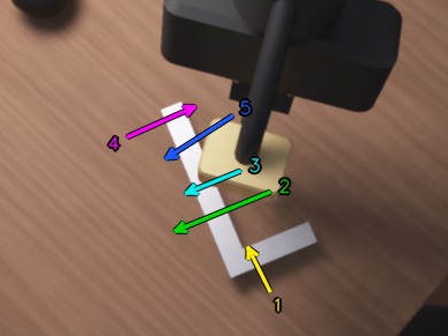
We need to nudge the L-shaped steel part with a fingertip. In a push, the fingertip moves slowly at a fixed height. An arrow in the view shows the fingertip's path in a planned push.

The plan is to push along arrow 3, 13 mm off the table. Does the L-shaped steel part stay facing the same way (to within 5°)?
No.
